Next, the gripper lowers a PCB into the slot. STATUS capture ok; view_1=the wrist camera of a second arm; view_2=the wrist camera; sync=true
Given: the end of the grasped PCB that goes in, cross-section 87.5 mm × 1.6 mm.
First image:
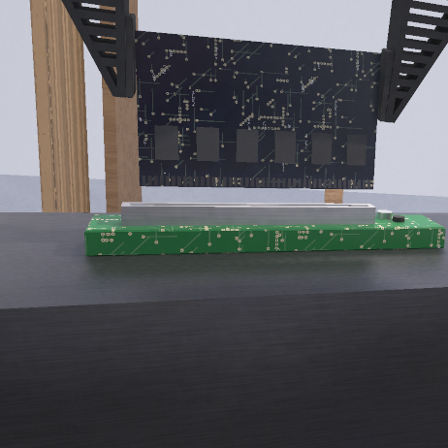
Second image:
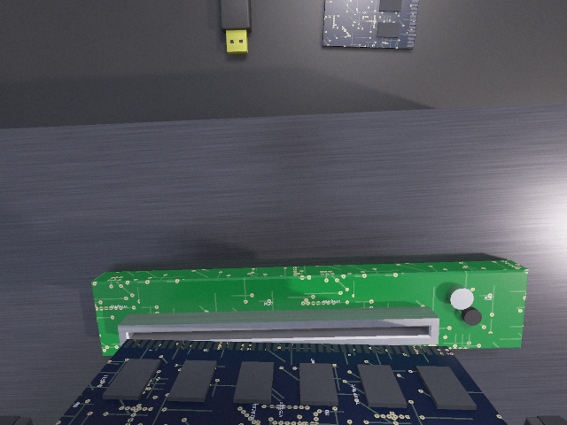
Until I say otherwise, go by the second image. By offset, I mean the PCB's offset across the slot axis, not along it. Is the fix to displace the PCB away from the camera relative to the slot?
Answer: Yes
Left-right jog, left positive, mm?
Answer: 2.4 mm
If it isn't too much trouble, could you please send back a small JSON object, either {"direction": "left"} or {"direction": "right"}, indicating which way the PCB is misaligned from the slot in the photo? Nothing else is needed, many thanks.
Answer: {"direction": "right"}
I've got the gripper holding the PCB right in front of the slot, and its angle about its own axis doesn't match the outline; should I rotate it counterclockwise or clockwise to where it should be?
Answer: Rotate it 2° counterclockwise.
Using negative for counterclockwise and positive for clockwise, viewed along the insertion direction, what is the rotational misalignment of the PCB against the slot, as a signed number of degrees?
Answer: +2°
